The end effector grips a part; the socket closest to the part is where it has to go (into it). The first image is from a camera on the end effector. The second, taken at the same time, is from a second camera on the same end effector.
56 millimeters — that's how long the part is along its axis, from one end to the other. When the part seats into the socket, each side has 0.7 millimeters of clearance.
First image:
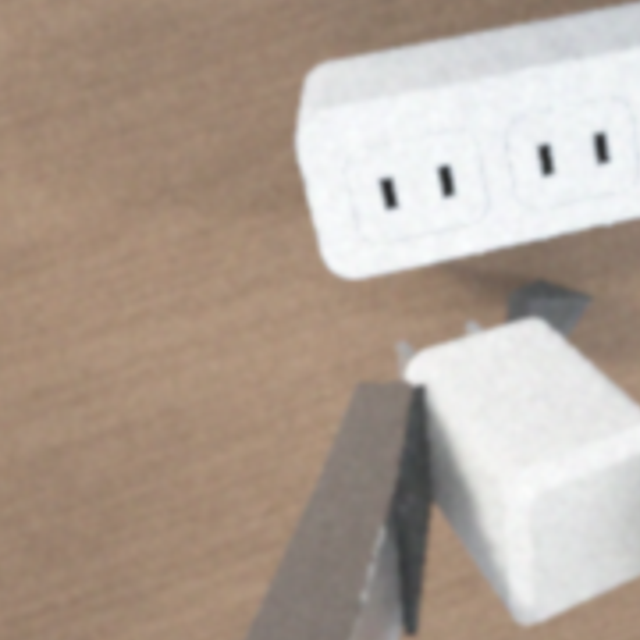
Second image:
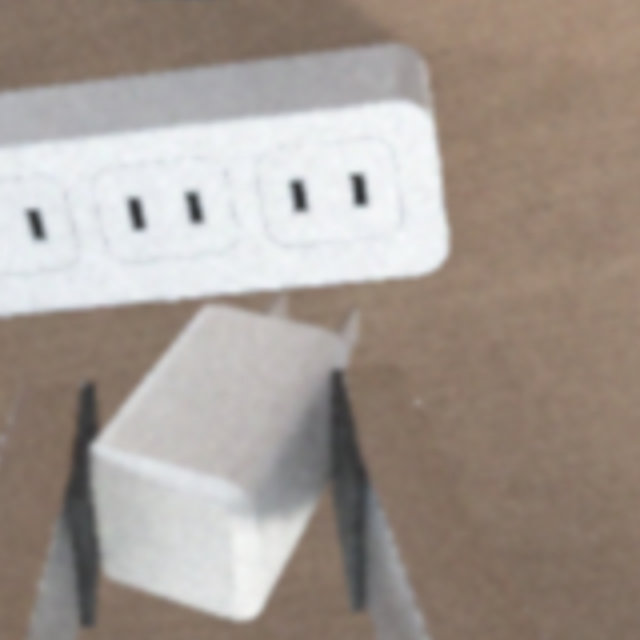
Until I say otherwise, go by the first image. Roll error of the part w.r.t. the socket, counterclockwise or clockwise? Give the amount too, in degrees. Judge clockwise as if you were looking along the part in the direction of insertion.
8° clockwise

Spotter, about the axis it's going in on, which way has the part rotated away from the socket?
Clockwise

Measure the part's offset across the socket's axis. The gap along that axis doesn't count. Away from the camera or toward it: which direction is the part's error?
Away from the camera.

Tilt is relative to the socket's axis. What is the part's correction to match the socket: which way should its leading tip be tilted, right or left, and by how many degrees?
Right, 19 degrees

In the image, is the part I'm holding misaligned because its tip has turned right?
No

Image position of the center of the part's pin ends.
(435, 347)

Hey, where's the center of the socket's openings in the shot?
(417, 187)

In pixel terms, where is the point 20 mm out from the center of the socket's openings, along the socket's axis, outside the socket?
(422, 228)

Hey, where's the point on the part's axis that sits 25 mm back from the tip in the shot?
(498, 417)

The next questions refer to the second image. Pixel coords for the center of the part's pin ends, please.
(318, 311)

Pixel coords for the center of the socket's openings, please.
(329, 193)

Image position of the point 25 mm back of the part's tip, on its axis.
(258, 402)

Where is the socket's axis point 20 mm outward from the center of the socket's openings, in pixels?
(326, 240)

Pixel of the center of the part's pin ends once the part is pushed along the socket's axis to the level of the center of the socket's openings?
(327, 168)

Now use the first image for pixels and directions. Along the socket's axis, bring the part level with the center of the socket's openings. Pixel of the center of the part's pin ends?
(420, 211)

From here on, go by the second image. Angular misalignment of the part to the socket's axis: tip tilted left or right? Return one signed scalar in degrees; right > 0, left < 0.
19

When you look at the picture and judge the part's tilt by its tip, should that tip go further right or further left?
The tip should go further left.

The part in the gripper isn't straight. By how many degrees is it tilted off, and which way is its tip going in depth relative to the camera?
4°, tip toward the camera

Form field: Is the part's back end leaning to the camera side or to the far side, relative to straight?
The back end leans 4° to the far side.

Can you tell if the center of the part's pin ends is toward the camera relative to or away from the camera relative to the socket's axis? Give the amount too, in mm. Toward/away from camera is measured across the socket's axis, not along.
6 mm toward
